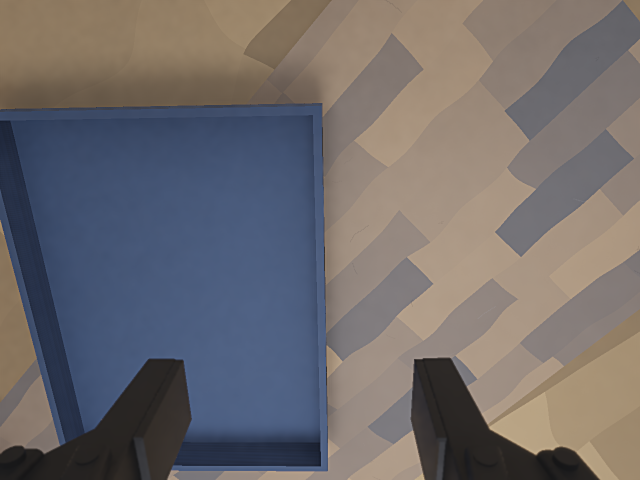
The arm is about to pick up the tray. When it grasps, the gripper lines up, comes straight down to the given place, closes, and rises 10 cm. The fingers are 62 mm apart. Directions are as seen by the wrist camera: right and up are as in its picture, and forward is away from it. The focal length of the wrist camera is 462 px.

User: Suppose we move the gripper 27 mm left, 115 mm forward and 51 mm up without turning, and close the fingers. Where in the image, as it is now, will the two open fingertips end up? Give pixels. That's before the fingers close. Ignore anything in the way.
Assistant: [200, 222] and [317, 221]

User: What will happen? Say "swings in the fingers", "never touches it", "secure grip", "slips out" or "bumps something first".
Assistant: bumps something first

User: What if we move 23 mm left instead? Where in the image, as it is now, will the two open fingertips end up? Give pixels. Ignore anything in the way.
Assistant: [105, 389] and [328, 389]

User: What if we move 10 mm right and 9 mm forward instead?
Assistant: [231, 380] and [441, 379]
